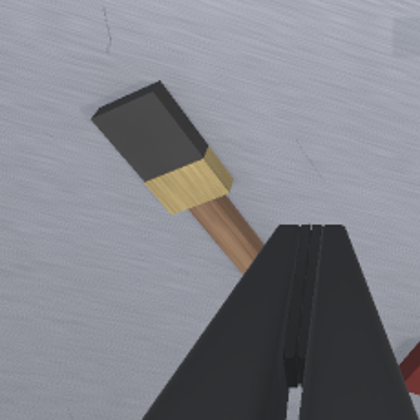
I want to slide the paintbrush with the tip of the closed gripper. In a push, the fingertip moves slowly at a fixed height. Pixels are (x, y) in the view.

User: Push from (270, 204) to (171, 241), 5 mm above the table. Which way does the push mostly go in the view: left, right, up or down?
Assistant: left

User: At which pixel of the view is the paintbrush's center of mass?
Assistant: (208, 203)

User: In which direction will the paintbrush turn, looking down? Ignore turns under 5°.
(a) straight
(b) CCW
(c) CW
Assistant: c
